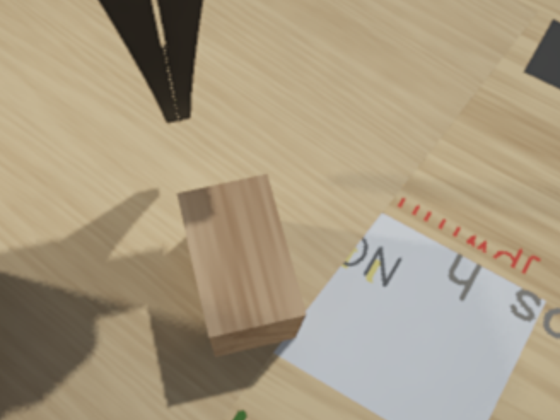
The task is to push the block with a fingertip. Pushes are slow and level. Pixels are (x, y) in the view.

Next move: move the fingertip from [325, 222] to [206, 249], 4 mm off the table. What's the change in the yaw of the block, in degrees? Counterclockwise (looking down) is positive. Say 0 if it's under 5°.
51
